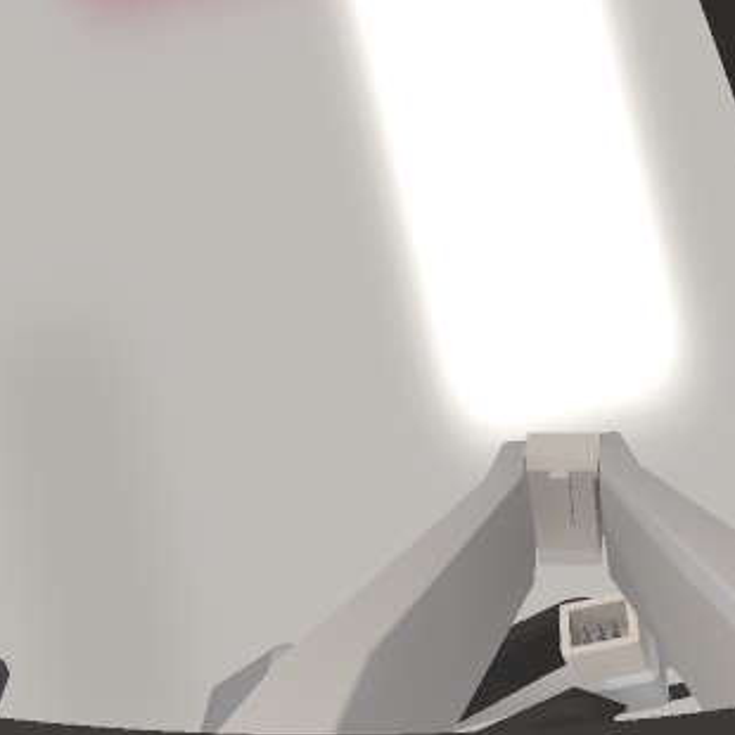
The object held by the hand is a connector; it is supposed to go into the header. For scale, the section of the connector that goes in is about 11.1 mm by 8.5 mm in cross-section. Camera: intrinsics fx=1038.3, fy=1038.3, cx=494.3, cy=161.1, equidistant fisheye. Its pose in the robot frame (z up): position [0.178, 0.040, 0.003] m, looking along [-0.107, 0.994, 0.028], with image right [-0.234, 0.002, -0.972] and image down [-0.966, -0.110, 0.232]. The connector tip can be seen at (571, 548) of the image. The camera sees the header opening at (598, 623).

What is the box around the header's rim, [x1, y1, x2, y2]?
[568, 599, 629, 647]
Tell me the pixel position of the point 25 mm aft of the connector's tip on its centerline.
(561, 454)
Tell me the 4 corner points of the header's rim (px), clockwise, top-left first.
(568, 610), (625, 599), (629, 635), (570, 647)
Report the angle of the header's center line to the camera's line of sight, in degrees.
37°
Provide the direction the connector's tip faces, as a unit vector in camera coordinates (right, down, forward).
[0.12, 0.88, 0.47]
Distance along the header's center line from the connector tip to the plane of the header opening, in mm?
23.1 mm
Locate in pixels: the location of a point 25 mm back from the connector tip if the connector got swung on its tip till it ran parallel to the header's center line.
(534, 459)
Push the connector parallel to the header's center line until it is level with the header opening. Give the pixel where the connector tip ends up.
(600, 617)
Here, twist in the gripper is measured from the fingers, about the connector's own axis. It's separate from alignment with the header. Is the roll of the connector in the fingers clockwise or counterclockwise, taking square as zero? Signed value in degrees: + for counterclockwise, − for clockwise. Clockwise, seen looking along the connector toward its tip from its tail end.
-8
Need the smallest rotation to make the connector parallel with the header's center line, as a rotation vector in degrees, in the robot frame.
[-4, -10, 0]
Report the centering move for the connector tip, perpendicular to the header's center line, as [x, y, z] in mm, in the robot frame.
[-0.5, -1.1, 0.7]
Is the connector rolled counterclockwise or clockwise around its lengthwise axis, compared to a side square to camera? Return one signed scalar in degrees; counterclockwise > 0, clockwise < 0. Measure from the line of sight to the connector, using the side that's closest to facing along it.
-10
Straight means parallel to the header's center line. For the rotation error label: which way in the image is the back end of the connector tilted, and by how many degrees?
Right, 10°
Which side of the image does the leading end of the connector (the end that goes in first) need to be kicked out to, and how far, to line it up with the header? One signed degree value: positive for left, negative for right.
-10°
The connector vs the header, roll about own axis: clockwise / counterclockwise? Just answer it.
clockwise
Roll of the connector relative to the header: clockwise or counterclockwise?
clockwise
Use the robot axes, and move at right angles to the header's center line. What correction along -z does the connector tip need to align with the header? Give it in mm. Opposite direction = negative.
-0.7
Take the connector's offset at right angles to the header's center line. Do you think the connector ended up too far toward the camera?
No
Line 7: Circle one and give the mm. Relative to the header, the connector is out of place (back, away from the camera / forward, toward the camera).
Back, away from the camera, 1.1 mm
